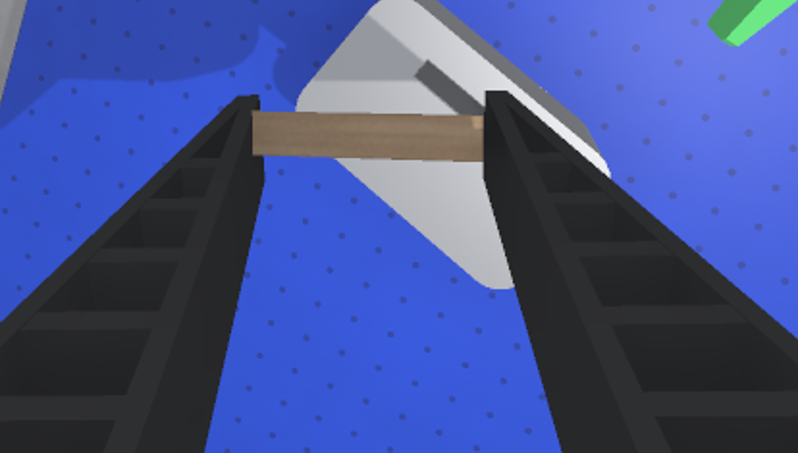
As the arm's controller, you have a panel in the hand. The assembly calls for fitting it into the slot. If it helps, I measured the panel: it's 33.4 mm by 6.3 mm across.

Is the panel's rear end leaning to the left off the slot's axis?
yes
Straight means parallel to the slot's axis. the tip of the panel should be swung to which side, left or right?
left
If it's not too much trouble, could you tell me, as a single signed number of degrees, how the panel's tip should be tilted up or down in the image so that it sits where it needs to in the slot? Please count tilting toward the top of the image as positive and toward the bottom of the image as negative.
+15°
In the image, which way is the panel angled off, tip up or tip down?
Tip down
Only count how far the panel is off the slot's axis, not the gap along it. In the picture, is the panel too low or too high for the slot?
It's too high in the picture.
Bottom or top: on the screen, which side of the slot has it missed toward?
top
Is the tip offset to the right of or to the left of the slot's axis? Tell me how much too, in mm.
left, 9.8 mm
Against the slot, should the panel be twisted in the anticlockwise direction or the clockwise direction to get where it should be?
clockwise
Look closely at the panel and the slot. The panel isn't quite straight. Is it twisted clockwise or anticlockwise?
anticlockwise
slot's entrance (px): (461,103)
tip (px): (421,126)
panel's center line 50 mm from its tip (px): (398,130)
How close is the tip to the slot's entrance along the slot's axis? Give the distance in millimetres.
Hard to tell from nearly end-on: about 25 to 50 mm. A side view would help.
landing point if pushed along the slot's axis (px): (430,88)
